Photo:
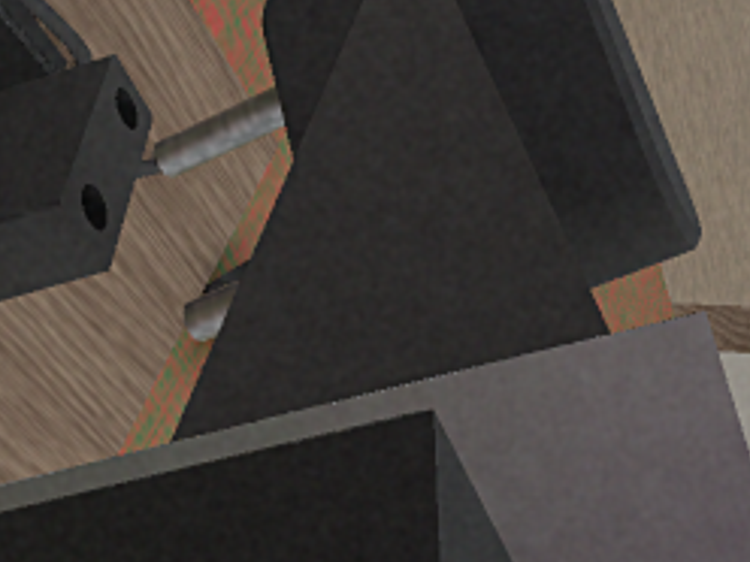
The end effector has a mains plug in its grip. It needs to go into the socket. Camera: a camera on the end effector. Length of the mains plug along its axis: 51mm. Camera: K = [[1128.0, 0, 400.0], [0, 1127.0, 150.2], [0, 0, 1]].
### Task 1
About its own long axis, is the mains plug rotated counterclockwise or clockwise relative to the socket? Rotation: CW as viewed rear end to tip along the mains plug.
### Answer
counterclockwise
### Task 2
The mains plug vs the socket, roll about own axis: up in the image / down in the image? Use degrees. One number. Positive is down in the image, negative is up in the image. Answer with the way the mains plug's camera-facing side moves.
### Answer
31
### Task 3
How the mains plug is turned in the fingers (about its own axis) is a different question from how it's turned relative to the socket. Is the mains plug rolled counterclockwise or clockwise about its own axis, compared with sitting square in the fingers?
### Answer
counterclockwise
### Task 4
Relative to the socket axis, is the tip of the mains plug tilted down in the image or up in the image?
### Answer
down
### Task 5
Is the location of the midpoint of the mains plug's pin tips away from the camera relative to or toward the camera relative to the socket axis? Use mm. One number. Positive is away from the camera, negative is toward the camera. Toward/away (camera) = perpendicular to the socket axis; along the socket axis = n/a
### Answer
-10.3
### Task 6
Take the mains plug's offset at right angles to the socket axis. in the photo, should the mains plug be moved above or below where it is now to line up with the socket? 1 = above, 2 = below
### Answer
1
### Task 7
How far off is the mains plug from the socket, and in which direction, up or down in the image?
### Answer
11.1 mm down
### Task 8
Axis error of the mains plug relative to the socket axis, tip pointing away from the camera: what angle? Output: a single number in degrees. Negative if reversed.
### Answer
5
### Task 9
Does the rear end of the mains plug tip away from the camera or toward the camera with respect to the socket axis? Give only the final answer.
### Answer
toward
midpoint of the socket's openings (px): [111, 155]
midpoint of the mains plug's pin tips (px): [176, 239]
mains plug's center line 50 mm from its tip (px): [612, 45]
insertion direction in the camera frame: [-0.94, 0.27, 0.20]
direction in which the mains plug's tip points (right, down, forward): [-0.88, 0.39, 0.29]
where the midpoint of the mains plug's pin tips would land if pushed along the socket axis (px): [100, 261]
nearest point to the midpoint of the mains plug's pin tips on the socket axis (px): [182, 133]
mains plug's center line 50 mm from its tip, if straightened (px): [637, 107]
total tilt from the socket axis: 9°
